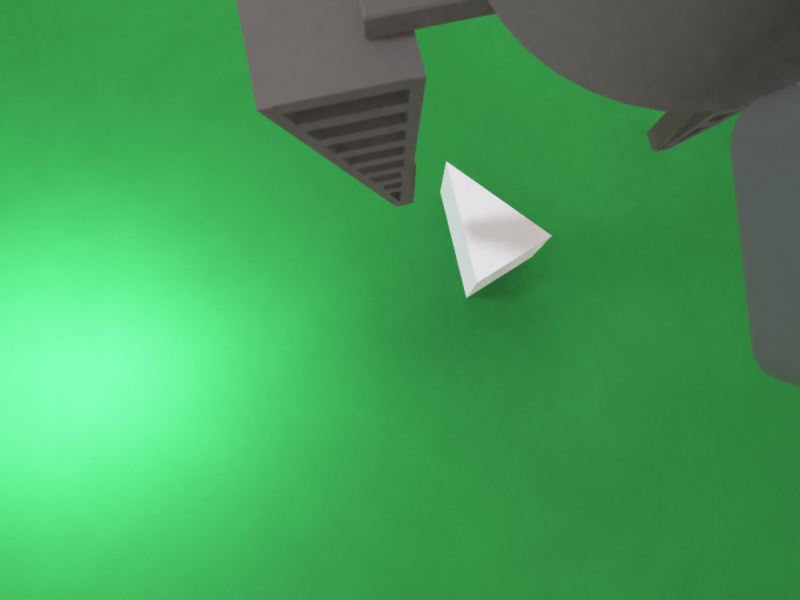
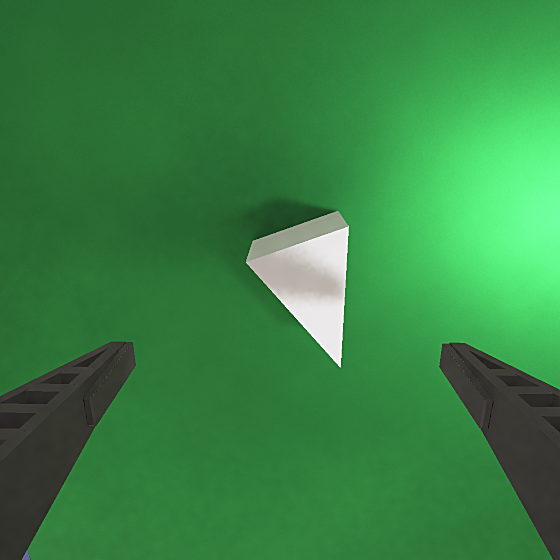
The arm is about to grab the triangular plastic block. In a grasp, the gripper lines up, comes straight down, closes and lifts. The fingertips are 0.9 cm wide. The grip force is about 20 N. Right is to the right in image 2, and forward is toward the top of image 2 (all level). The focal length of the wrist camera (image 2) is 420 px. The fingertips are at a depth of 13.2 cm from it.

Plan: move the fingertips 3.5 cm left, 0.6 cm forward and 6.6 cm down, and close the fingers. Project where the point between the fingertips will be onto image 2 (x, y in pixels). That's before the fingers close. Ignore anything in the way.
(210, 271)

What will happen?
A finger hits the triangular plastic block on the way in.

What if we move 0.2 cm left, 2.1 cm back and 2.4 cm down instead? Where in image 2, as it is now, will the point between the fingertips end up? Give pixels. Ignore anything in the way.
(280, 372)

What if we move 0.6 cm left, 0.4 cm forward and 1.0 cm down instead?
(268, 329)

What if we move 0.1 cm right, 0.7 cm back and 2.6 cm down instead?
(289, 336)

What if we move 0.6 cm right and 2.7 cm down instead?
(303, 318)

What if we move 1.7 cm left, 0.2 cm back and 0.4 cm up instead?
(229, 365)

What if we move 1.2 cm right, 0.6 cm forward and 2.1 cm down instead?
(320, 310)

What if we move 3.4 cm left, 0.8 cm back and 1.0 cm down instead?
(188, 360)

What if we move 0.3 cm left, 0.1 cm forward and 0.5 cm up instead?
(278, 357)
